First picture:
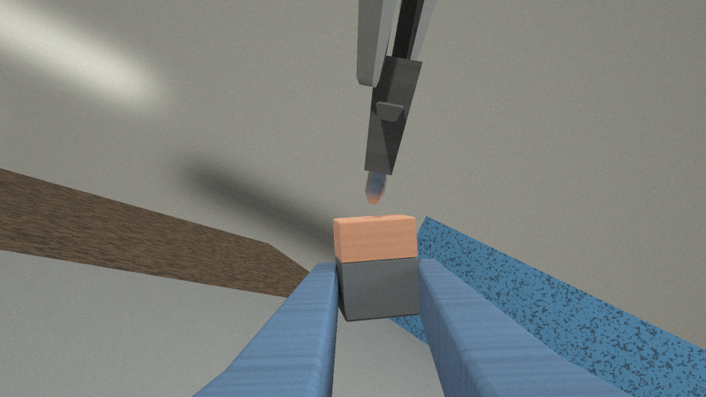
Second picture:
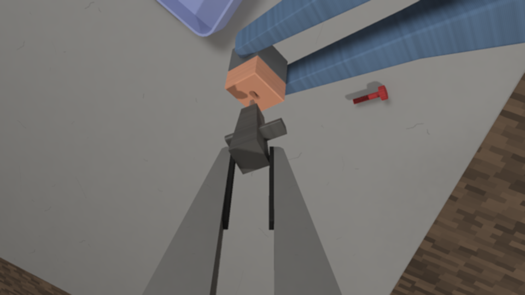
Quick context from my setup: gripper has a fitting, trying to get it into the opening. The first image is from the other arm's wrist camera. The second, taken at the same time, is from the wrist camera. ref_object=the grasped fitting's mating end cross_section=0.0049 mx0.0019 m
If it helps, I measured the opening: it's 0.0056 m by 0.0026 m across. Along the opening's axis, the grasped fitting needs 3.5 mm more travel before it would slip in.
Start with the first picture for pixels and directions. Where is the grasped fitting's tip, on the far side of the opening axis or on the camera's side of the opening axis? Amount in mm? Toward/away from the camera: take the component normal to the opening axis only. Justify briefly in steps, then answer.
The first picture: leading end at (372, 203), opening at (372, 217)
The second picture: leading end at (253, 101), opening at (254, 95)
Let g be the gap along the axis, d the offset away from the first picture's camera, and s the offset to the right in the first picture
s ≈ 0.2 mm
In the first picture it looks 3.5 mm out along the axis: 1.0 g + 0.07 d = 3.5
In the second picture it looks 0.0 mm across the axis (right is positive): -0.82 d - 0.57 s = 0.0
Solving: g = 3.5 mm, d = -0.1 mm
Answer: Camera's side, 0.1 mm
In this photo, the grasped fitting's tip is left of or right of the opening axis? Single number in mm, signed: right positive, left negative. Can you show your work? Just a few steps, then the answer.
Leading end at (372, 203), opening at (372, 217)
Gap along the axis ≈ 3.5 mm
Pushed straight in, it lands at (373, 217)
Its miss has a component of 1.0 px right
Scale that way ≈ 3.94 px/mm
Offset = 1.0 / 3.94 = 0.3 mm
Answer: 0.3
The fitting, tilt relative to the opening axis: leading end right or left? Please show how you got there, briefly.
Leading end at (372, 203)
30 mm back along its center line: (394, 84)
If it were straight, that would be at (365, 85)
The difference has a component of 28.8 px right
At about 4.08 px/mm, that's 28.8 / 4.08 = 7.1 mm
Its back end leans asin(7.1 / 30) = 14° that way, so its leading end points left
Answer: Left
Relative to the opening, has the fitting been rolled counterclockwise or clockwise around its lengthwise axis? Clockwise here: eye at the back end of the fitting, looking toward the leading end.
Clockwise
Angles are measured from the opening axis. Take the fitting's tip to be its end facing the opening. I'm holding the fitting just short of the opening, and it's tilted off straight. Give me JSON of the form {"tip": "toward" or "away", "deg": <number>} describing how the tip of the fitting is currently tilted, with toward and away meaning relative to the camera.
{"tip": "away", "deg": 12}
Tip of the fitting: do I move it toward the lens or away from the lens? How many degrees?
Toward the lens, 12°
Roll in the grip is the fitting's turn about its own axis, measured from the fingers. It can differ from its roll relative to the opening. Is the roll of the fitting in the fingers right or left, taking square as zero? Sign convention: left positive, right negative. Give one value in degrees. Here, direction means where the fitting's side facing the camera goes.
-24
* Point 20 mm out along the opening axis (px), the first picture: (367, 138)
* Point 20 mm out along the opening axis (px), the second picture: (248, 135)
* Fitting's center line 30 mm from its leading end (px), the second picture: (250, 146)
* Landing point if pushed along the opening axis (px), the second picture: (254, 94)
